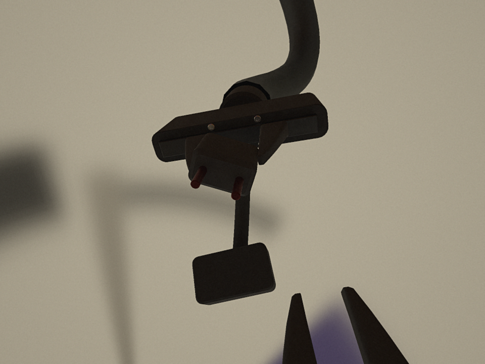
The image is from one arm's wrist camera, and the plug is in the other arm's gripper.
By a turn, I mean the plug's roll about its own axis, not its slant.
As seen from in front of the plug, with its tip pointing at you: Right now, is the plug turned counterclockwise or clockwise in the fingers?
Clockwise

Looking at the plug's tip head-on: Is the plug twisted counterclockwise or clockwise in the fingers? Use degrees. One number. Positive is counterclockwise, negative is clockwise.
-27

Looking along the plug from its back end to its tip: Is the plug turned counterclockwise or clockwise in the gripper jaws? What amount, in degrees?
Counterclockwise, 27 degrees

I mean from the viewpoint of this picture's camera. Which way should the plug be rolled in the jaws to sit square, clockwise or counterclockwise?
Counterclockwise
